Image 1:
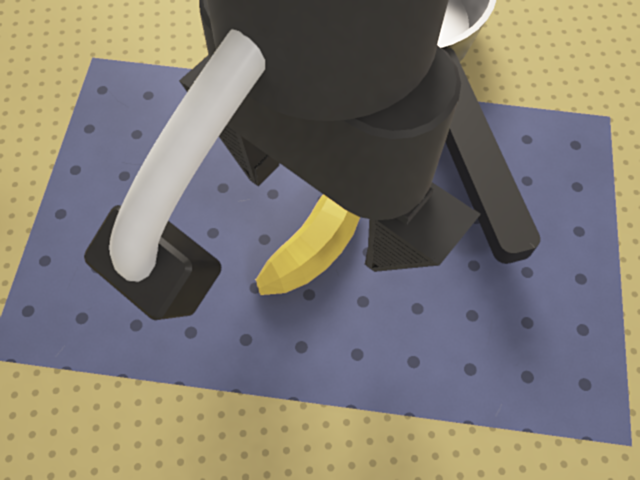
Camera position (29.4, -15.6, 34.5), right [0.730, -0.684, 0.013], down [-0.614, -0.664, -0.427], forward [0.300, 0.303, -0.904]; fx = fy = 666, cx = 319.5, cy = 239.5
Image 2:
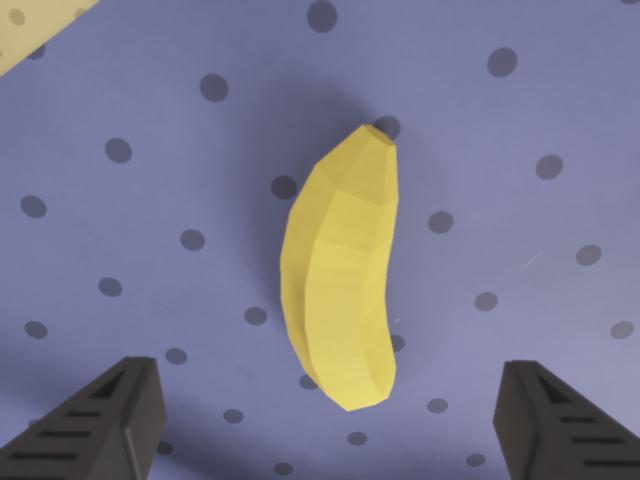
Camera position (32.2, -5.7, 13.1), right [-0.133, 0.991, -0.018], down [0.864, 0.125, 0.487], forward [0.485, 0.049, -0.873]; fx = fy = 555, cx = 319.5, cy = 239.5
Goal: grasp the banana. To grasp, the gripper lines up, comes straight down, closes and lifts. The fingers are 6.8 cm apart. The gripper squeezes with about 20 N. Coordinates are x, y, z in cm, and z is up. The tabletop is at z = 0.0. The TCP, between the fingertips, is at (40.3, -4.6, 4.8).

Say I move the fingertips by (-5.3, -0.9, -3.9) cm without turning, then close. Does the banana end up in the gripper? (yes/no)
no
